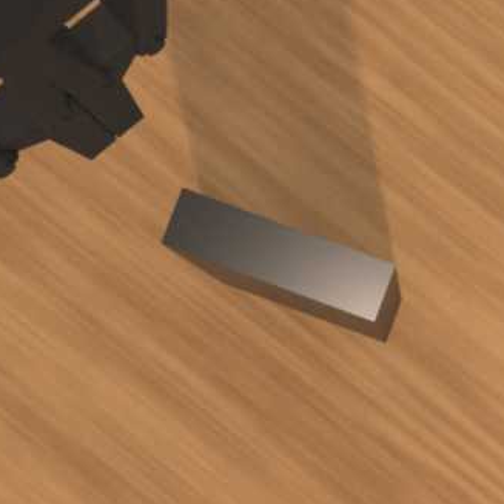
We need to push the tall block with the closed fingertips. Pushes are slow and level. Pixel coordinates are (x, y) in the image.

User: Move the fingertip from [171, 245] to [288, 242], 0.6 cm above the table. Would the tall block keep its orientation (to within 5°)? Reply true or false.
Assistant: false
